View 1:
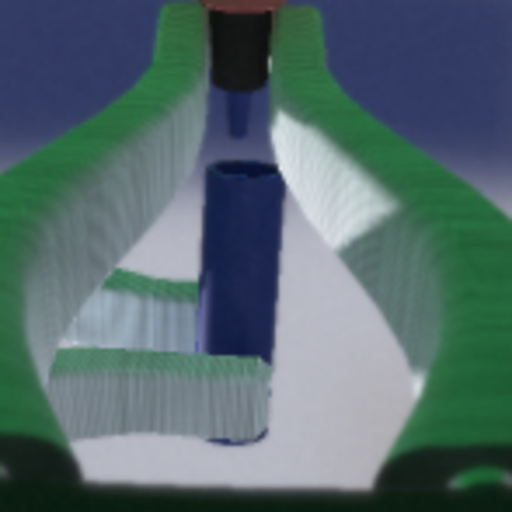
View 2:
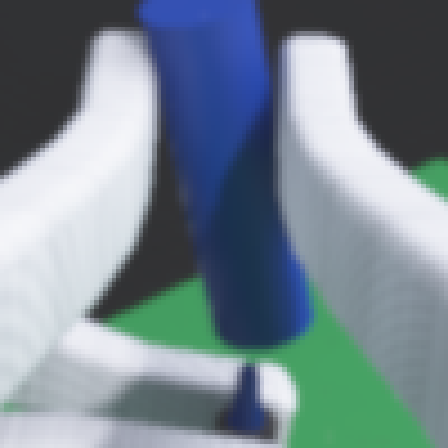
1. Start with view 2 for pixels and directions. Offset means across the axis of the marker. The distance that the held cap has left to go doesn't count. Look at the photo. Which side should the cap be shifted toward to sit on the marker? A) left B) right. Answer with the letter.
A
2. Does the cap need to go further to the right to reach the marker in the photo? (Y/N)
N
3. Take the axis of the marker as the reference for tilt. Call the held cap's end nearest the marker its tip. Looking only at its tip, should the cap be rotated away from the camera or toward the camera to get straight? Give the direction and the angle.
Toward the camera, 1.6°
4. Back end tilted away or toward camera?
toward
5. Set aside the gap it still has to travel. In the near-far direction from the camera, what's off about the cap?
It's too far from the camera.
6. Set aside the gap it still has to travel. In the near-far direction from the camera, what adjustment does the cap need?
Move it nearer the camera.
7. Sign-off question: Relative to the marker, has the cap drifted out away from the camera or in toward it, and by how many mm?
Out away from the camera, 1 mm
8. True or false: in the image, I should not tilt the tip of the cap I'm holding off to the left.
False
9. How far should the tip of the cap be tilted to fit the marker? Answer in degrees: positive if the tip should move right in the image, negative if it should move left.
-11.8°
